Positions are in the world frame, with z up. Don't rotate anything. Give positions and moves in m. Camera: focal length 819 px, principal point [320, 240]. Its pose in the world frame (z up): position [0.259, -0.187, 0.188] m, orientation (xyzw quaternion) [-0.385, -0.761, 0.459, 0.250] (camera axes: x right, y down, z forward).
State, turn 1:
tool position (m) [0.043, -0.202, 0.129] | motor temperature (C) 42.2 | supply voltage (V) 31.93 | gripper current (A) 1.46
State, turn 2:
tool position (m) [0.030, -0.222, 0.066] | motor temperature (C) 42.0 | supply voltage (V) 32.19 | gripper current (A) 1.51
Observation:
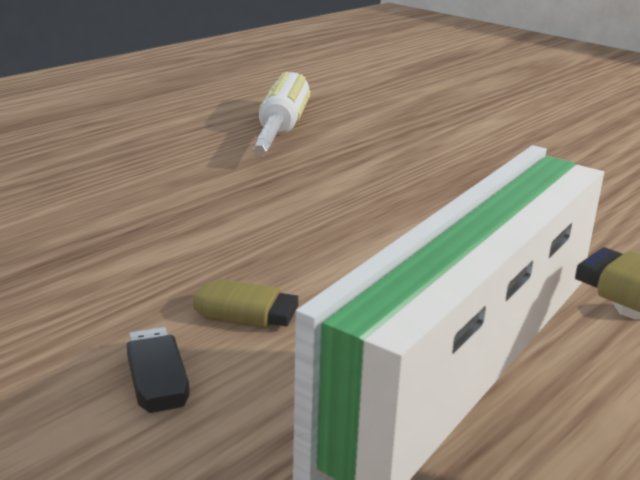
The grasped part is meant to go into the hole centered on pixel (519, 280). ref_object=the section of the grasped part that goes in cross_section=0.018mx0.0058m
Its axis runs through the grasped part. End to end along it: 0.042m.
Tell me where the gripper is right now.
[0.030, -0.222, 0.066]

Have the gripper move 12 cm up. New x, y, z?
[0.030, -0.222, 0.186]
